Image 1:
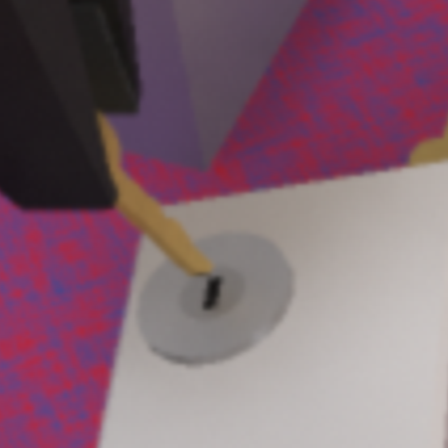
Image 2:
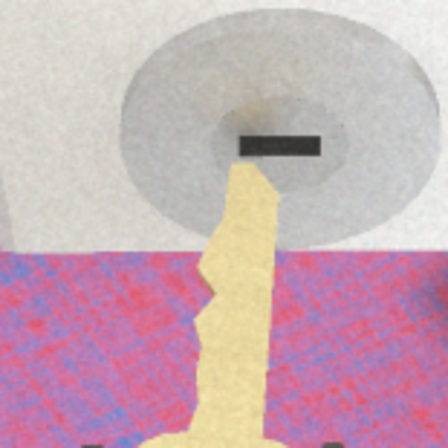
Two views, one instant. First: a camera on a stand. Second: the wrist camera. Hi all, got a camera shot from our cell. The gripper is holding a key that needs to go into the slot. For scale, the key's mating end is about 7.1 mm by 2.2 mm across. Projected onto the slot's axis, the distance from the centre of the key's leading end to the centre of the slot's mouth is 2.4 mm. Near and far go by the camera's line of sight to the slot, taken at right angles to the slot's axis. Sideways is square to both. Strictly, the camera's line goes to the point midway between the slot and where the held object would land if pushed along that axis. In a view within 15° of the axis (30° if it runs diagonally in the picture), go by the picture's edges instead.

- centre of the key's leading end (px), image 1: (207, 270)
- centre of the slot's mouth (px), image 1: (212, 293)
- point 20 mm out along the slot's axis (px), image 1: (167, 220)
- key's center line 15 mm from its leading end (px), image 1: (153, 218)
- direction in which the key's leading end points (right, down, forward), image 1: [0.52, 0.53, 0.67]
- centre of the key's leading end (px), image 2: (242, 168)
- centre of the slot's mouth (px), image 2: (280, 145)
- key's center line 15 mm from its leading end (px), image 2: (231, 318)
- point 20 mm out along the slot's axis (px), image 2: (280, 312)
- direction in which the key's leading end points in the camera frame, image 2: [0.08, -0.92, 0.39]
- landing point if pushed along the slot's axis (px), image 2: (243, 149)
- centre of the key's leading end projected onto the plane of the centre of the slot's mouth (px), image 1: (212, 279)
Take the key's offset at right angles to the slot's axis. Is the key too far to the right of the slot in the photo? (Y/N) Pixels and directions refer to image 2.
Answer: N
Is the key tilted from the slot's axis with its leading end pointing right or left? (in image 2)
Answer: right
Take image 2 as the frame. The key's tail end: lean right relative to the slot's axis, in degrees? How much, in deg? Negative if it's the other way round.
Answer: -4
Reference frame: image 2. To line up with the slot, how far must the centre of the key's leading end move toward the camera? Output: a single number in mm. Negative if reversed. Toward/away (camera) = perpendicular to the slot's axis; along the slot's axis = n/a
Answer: 1
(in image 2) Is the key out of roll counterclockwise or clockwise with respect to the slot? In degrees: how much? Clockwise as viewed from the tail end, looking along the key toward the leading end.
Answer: clockwise, 2 deg
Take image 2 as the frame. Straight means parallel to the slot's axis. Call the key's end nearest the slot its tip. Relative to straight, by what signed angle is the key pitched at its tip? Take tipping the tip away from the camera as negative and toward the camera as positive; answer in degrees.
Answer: +18°
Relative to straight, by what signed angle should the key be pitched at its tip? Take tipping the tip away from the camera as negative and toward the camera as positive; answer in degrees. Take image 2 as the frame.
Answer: -18°
